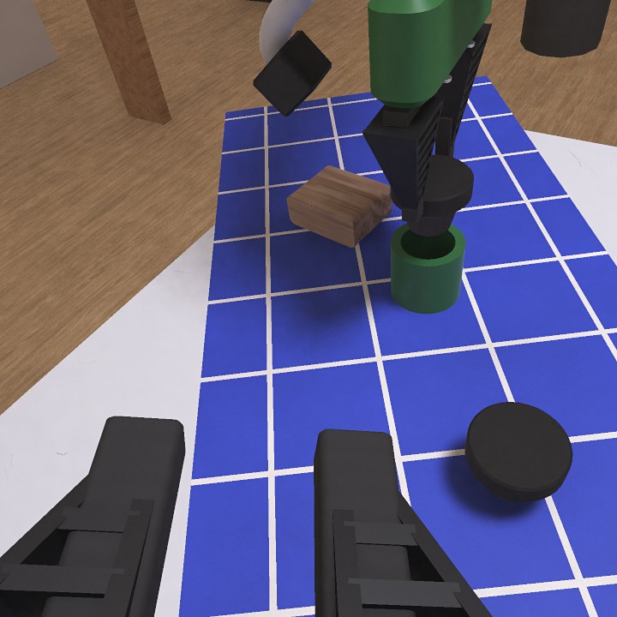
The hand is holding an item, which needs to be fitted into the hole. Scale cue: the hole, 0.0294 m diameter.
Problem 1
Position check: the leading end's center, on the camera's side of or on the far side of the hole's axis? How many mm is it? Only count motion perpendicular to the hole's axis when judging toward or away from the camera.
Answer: 0 mm
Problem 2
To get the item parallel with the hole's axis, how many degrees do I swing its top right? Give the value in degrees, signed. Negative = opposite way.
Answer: 0
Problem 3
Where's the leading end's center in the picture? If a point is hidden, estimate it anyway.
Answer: [429, 222]
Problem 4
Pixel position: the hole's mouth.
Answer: [427, 241]
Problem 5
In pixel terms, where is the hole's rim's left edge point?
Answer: [400, 240]
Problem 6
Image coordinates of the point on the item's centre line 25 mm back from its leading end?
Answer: [431, 182]
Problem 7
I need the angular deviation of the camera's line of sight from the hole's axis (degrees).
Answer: 50 degrees
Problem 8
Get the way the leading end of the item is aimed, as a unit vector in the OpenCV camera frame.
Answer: [0.11, 0.69, 0.72]
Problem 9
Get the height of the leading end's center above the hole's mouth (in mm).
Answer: 13 mm
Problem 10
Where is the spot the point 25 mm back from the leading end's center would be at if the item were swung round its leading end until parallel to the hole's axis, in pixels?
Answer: [431, 182]
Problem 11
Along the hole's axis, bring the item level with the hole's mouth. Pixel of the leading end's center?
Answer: [428, 241]
